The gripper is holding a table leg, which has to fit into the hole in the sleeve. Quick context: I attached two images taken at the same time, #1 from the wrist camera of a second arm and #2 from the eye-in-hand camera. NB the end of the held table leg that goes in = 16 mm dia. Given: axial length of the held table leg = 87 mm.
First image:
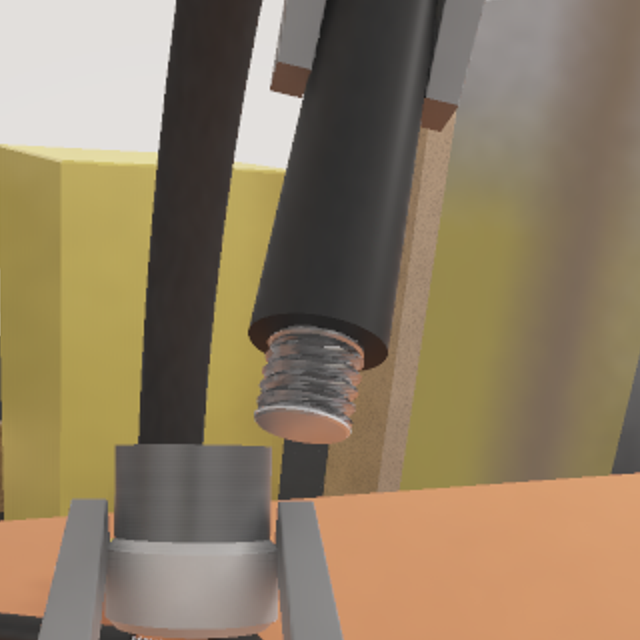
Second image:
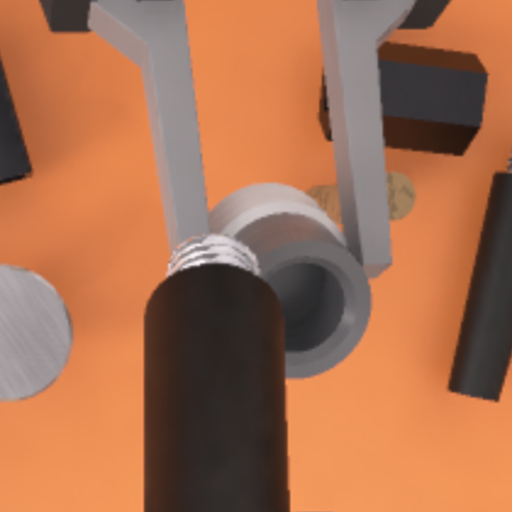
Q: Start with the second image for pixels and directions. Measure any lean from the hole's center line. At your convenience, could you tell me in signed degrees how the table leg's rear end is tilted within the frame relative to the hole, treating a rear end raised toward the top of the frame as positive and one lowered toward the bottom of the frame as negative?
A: -14°
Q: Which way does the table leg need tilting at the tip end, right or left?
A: Left
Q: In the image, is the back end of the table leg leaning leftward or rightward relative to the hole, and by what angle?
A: Leftward, 11°
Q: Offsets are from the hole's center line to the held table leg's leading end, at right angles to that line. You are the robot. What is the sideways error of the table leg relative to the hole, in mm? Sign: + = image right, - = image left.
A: -16.7 mm
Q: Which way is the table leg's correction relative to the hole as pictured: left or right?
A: Right
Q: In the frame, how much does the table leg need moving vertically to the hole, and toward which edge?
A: 10.1 mm, toward the bottom edge
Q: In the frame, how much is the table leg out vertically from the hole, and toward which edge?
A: 10.1 mm, toward the top edge
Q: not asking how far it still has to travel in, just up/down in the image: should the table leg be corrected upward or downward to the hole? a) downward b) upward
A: a
